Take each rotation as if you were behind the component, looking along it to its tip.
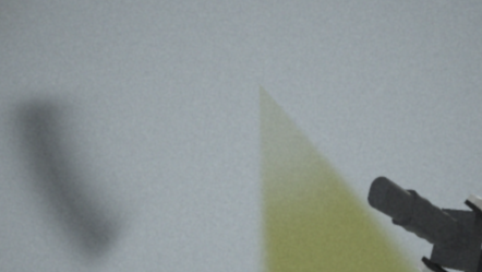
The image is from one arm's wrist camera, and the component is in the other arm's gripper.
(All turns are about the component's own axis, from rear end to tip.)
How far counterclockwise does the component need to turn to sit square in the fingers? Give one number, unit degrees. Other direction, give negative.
28.9
